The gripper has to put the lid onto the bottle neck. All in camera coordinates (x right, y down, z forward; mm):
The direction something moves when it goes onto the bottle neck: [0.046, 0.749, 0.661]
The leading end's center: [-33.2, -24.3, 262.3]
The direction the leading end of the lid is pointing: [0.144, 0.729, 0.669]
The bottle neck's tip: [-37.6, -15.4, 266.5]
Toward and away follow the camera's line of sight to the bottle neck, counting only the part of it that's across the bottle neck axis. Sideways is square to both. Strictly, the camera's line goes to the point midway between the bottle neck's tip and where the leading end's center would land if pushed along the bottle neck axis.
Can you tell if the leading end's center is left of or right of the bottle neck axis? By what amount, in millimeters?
Right, 5.3 mm
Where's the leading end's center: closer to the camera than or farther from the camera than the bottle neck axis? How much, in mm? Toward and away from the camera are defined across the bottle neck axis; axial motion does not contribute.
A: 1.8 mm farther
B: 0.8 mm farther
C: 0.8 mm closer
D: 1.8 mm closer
A
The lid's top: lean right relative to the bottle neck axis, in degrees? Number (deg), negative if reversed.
-6
